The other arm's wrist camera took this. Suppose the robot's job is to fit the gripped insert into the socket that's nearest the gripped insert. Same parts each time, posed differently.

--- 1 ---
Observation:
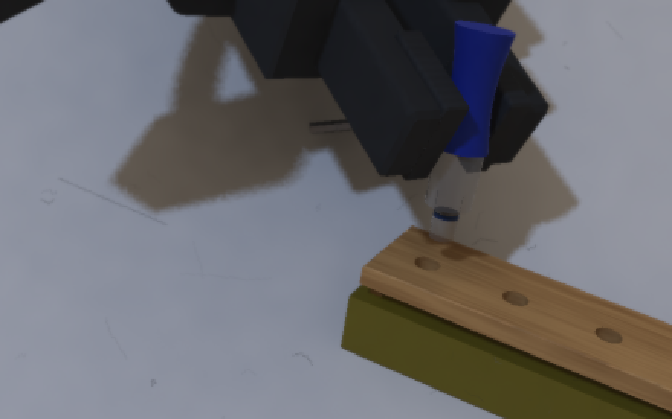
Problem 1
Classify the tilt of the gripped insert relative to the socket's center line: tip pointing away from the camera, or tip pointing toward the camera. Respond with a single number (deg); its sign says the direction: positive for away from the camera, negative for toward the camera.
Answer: -5
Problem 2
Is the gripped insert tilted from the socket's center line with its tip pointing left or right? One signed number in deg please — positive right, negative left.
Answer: +2
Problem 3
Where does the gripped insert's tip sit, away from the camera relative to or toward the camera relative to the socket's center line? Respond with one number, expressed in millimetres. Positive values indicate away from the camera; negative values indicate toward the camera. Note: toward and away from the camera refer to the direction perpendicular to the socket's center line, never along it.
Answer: +2.6
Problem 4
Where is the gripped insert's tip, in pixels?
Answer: (441, 237)
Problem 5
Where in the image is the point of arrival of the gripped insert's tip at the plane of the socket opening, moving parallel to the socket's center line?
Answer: (435, 261)
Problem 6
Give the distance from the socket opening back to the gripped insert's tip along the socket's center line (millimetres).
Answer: 6.9

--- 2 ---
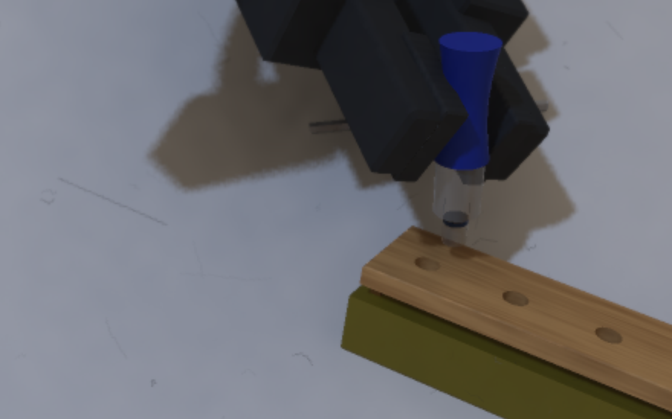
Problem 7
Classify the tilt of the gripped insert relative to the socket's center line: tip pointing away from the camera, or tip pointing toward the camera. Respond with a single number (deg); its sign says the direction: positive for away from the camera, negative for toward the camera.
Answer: +5
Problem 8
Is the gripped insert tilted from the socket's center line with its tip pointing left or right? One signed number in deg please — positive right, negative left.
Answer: +9
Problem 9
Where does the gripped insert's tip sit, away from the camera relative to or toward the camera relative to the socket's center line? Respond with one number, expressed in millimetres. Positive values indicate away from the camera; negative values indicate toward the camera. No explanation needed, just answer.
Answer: +6.5
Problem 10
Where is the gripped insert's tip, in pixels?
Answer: (453, 241)
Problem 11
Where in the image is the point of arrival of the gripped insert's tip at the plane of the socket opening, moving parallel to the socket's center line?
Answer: (449, 257)
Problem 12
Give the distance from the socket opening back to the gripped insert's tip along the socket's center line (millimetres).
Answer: 4.9

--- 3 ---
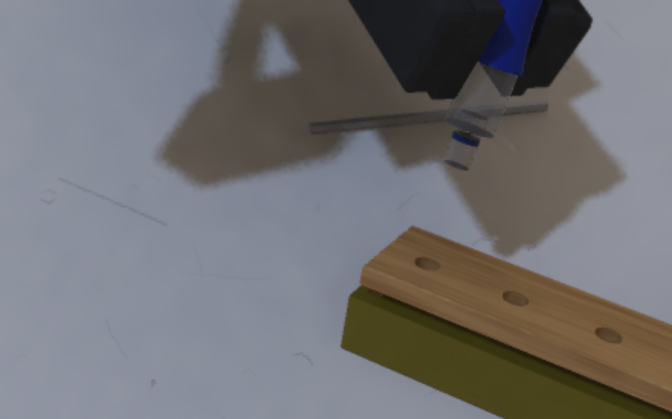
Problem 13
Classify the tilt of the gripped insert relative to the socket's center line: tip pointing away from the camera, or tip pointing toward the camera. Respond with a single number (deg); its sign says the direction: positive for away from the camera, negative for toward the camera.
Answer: -8
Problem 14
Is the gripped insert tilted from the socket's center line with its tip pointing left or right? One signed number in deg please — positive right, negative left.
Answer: -6
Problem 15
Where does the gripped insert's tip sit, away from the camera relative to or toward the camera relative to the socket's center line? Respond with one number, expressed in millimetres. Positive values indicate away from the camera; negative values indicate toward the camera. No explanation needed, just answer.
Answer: -1.2
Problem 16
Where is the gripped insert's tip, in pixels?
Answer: (456, 165)
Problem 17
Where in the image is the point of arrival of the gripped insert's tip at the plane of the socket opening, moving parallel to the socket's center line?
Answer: (431, 266)
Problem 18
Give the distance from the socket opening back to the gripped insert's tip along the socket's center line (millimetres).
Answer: 27.7

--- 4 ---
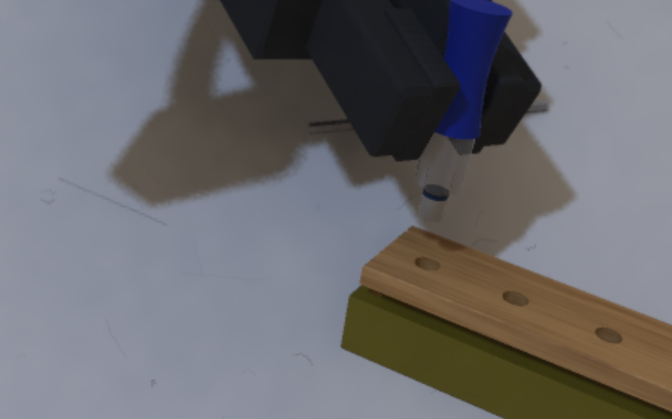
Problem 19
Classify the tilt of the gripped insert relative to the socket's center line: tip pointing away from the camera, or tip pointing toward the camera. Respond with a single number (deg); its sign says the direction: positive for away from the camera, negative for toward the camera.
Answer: +1
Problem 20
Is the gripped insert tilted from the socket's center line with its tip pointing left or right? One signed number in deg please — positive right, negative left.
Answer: -1
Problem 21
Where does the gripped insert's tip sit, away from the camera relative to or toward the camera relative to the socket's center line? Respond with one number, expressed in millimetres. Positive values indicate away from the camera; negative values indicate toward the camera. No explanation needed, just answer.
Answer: +4.1
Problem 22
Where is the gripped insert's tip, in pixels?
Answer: (430, 216)
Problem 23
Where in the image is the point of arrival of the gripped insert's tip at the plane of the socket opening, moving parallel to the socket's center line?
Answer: (421, 255)
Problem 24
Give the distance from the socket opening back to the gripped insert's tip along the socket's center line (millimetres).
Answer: 11.4

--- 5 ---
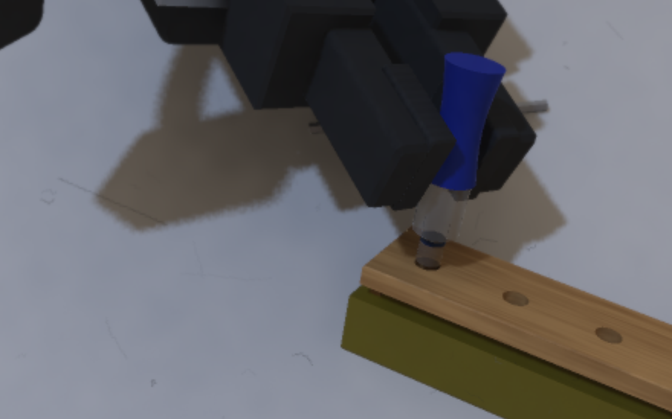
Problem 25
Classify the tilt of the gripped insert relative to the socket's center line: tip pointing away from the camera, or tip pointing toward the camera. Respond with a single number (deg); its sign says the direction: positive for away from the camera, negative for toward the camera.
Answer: 0
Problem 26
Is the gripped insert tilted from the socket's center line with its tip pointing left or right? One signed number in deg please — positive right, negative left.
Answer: 0
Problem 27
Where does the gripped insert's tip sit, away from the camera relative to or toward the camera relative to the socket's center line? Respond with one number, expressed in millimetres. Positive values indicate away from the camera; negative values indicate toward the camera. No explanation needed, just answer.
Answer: 0.0
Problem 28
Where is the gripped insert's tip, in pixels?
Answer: (428, 261)
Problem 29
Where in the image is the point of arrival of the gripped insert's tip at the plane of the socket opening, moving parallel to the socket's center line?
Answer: (427, 263)
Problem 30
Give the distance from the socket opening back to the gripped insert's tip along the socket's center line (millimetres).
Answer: 0.8
